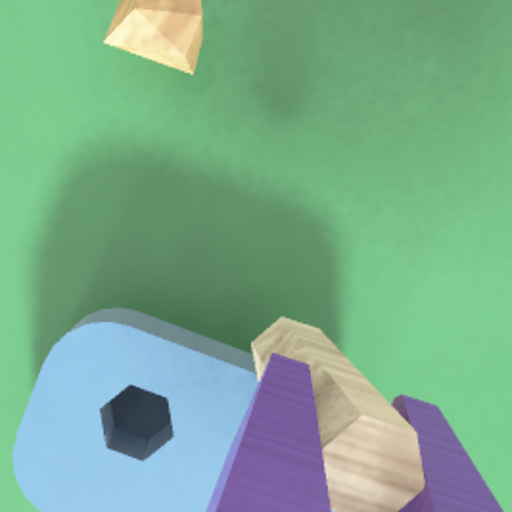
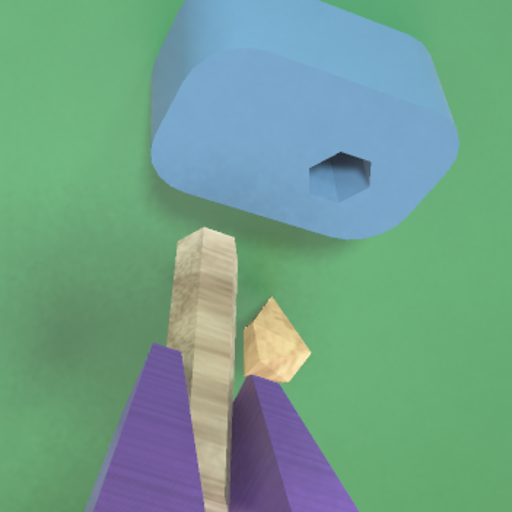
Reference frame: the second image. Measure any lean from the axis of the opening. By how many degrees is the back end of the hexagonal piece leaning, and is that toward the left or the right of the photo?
4°, toward the left.
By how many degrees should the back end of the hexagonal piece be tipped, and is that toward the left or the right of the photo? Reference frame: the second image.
4°, toward the right.
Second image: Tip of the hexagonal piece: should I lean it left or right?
Left.
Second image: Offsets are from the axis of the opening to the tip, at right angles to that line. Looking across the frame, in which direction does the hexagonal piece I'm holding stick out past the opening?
To the left.
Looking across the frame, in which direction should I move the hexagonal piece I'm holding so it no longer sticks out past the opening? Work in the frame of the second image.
To the right.
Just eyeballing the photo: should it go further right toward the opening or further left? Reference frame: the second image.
It should go further right.
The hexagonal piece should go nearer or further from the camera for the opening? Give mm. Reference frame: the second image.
Nearer, 6.6 mm.
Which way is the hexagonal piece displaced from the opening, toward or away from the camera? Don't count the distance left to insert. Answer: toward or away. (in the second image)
away
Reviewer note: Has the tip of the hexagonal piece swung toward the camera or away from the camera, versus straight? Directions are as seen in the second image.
The tip has swung 6° away from the camera.
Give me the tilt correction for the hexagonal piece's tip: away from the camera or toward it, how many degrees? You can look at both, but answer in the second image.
Toward the camera, 6°
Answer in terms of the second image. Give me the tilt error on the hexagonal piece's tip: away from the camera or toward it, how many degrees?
Away from the camera, 6°
